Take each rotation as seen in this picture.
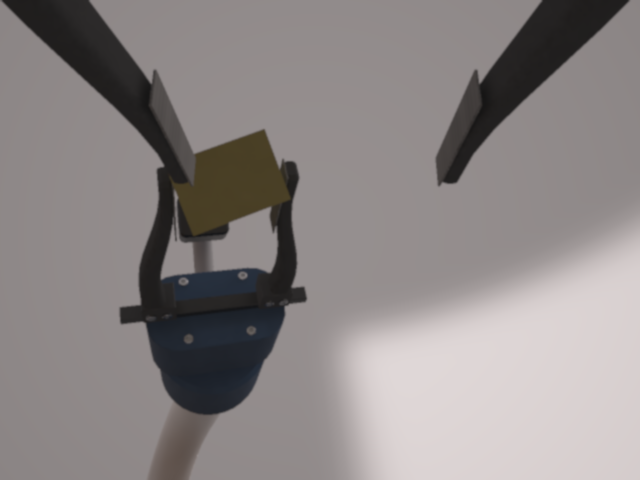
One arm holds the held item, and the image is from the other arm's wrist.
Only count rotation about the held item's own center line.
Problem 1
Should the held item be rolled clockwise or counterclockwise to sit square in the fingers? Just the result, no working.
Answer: clockwise
